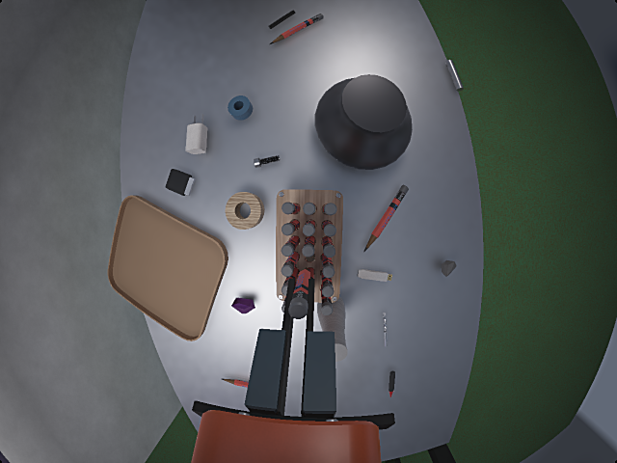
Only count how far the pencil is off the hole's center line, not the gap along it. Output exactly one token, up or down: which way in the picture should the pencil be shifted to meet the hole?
up

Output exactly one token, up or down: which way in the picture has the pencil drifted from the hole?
down

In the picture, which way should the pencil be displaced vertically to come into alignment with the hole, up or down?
Up

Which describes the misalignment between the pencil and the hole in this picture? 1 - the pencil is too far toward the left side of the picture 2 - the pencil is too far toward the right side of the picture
1

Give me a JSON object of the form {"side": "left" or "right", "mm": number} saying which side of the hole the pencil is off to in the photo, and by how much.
{"side": "left", "mm": 2}

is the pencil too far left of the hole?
yes
